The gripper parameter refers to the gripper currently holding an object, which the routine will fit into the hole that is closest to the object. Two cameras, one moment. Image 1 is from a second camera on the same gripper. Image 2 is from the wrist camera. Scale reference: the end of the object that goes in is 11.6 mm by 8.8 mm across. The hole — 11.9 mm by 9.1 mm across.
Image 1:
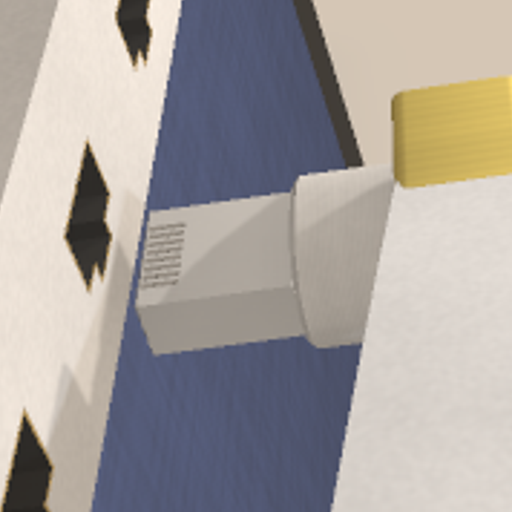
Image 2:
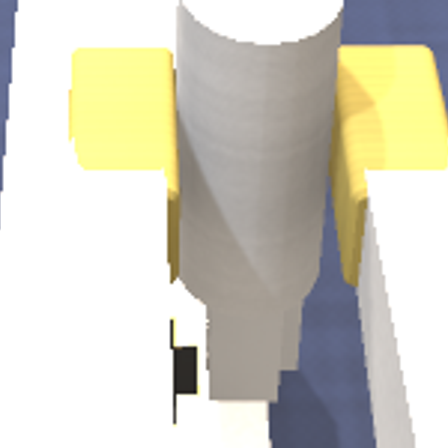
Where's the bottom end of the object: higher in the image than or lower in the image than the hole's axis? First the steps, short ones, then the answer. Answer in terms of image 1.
Tip at [149, 282], hole at [87, 214]
Gap along the axis ≈ 3.0 mm
Pushed straight in, it lands at [119, 286]
Its miss has a component of 76.6 px down in the image
Scale that way ≈ 11.06 px/mm
Offset = 76.6 / 11.06 = 6.9 mm
So: Lower

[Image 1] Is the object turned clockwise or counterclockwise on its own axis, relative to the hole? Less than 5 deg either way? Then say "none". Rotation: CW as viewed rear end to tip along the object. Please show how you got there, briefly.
Across its tip, its midline runs from [142, 331] to [156, 236]
Matched to the hole, that would run from [142, 331] to [156, 236]
So it's rolled about 0°
So: none

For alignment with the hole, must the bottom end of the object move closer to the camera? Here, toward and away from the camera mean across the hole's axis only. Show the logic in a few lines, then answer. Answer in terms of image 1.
Image 1: tip at [149, 282], hole at [87, 214]
Image 2: tip at [239, 350], hole at [141, 371]
Let g be the gap along the axis, d the offset away from image 1's camera, and s the offset downward in image 1
s ≈ 6.9 mm
In image 1 it looks 5.1 mm out along the axis: 0.94 g + 0.33 d - 0.01 s = 5.1
In image 2 it looks 9.8 mm across the axis (right is positive): 0.73 d + 0.68 s = 9.8
Solving: g = 3.0 mm, d = 7.0 mm
So: Yes

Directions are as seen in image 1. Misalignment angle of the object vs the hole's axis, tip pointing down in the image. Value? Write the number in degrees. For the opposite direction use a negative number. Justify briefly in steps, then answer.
Tip at [149, 282]
20 mm back along its center line: [356, 253]
If it were straight, that would be at [354, 251]
The difference has a component of 2.6 px down in the image
At about 11.14 px/mm, that's 2.6 / 11.14 = 0.2 mm
Its rear end leans asin(0.2 / 20) = 1° that way, so its tip points up in the image
So: -1

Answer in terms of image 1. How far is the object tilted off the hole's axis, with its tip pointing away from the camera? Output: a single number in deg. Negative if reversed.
-2
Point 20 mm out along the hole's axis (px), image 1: [298, 181]
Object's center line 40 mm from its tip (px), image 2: [256, 55]
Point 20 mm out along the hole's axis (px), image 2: [135, 239]
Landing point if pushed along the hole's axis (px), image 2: [239, 369]
